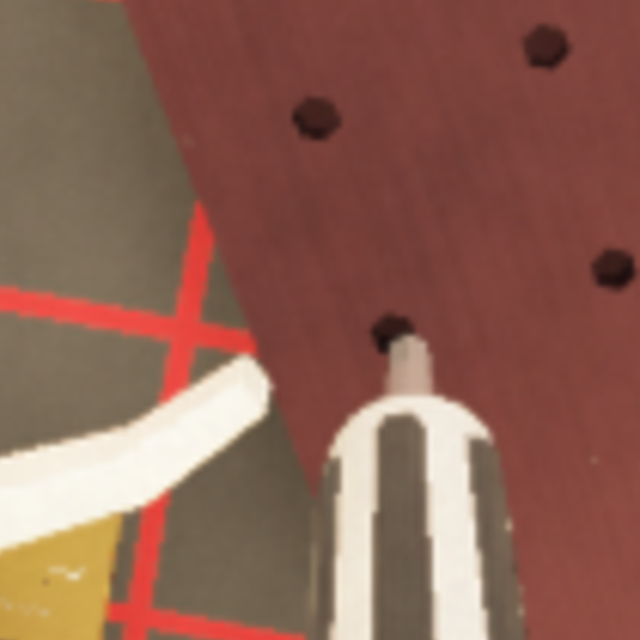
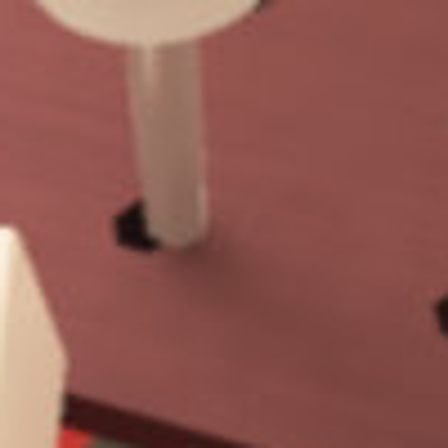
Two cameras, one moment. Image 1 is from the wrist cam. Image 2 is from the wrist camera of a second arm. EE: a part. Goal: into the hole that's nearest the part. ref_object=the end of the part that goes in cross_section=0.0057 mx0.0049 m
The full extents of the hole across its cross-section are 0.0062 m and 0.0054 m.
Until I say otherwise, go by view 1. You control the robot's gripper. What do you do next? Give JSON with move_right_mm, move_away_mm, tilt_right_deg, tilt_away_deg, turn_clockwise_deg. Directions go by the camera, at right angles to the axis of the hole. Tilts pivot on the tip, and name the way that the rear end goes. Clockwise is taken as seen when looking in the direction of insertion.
{"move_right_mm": -2.1, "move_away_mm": -2.4, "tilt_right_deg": -1, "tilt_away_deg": -1, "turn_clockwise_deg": -16}
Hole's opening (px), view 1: [393, 334]
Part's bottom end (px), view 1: [408, 353]
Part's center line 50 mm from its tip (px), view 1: [415, 523]
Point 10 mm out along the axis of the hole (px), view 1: [391, 360]
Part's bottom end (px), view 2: [177, 223]
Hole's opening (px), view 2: [143, 226]
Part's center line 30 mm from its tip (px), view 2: [158, 10]
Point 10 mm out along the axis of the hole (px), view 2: [131, 164]
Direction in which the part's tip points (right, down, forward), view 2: [-0.04, 0.46, 0.89]
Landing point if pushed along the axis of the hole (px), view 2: [178, 224]
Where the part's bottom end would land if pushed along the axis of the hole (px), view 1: [408, 352]
